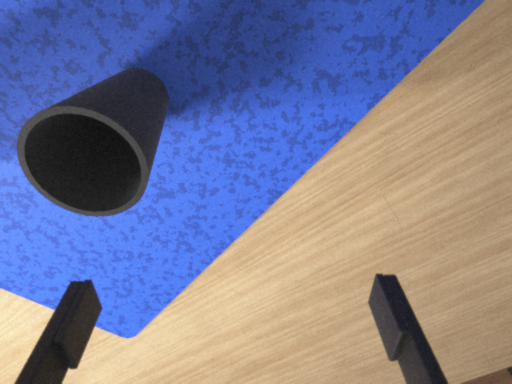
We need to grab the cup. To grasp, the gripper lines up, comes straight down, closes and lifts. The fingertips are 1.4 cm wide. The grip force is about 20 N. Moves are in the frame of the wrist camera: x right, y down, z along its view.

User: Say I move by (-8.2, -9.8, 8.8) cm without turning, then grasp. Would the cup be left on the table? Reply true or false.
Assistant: true
